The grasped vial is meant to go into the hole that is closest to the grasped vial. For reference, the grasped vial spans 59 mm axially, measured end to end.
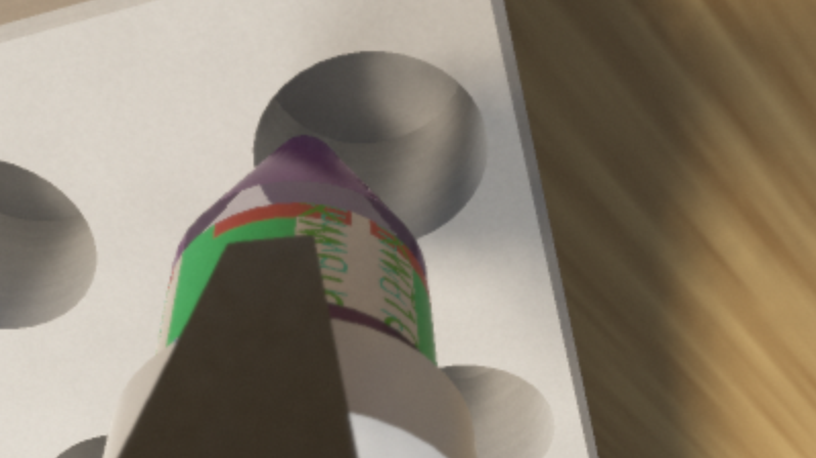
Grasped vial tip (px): [305, 158]
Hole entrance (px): [370, 155]
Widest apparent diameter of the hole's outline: 234 px
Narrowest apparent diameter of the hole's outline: 195 px
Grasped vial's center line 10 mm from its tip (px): [303, 204]
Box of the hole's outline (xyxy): [253, 51, 487, 247]
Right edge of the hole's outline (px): [487, 153]
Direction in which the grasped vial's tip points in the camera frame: [0.01, -0.60, 0.80]
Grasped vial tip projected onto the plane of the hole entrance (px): [305, 157]

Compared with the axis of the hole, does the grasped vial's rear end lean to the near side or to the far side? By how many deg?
0 degrees
